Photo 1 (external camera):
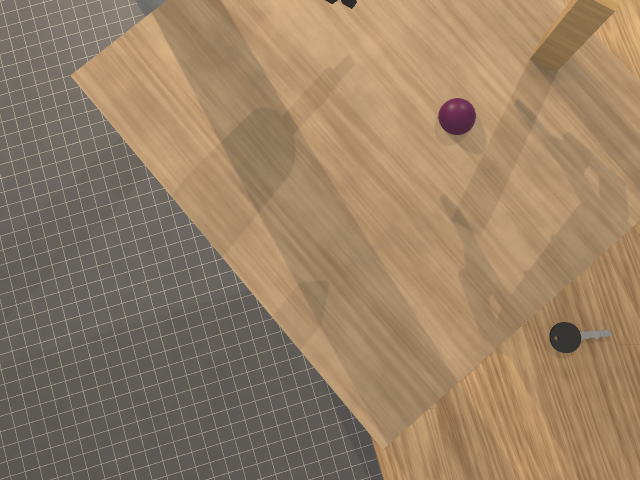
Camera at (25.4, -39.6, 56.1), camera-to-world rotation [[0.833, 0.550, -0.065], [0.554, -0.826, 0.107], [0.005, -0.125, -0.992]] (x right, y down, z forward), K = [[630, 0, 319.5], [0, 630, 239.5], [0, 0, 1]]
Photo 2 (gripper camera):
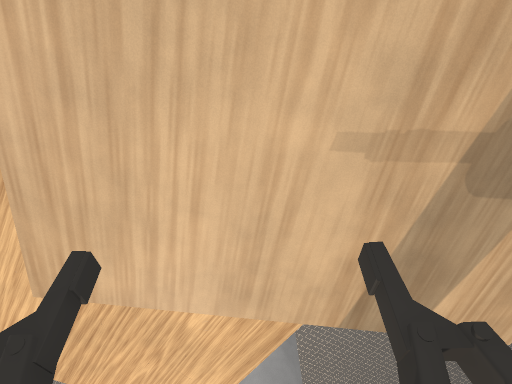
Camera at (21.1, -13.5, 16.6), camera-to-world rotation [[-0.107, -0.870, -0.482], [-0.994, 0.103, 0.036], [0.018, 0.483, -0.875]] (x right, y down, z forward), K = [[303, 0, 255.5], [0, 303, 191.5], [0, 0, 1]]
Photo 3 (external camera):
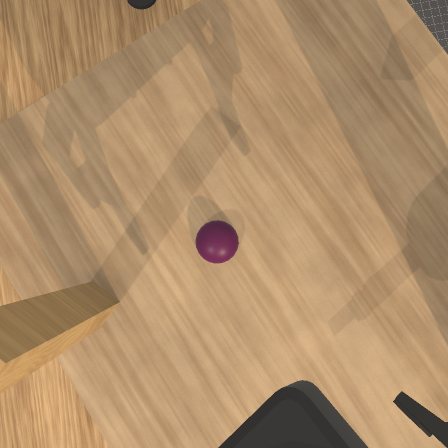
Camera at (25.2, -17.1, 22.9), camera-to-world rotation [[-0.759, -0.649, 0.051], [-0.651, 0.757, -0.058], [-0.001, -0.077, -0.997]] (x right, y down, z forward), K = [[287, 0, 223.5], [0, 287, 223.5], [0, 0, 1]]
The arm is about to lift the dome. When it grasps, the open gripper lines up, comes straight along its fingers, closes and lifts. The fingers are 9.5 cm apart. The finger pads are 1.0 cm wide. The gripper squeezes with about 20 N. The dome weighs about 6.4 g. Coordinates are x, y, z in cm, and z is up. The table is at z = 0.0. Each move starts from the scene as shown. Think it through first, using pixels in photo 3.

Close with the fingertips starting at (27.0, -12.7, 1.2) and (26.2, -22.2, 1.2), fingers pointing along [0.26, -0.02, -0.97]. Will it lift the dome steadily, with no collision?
Open fingertips: (167, 275) and (257, 187)
Their height above the table: 1.2 cm
Way in: clear.
The fingers overlap it by 0.7 cm from their tips.
They meet a corner or a slope.
That's too steep for friction to hold.
Answer: No

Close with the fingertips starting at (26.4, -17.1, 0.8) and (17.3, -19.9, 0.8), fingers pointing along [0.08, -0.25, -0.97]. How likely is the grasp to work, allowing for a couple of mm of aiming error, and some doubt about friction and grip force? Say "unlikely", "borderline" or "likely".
Open fingertips: (212, 235) and (326, 285)
Their height above the table: 0.8 cm
Way in: a finger hits the dome at (207, 243).
Answer: unlikely
